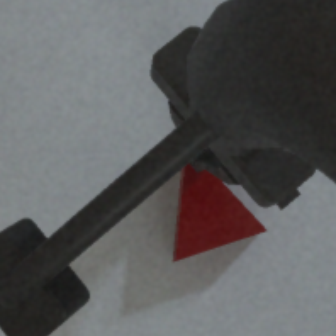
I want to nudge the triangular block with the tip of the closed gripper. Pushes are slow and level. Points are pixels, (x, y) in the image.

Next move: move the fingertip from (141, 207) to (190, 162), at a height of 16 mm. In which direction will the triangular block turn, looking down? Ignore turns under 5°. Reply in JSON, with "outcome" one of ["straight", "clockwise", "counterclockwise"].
{"outcome": "clockwise"}
